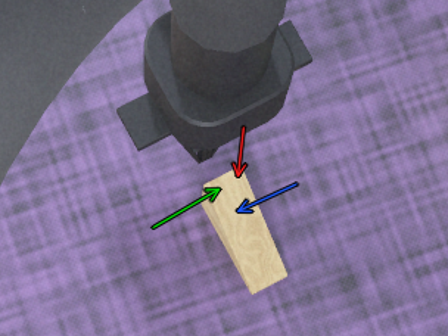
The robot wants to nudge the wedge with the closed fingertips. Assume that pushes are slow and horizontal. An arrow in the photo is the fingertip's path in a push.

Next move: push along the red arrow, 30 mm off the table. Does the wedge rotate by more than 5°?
No
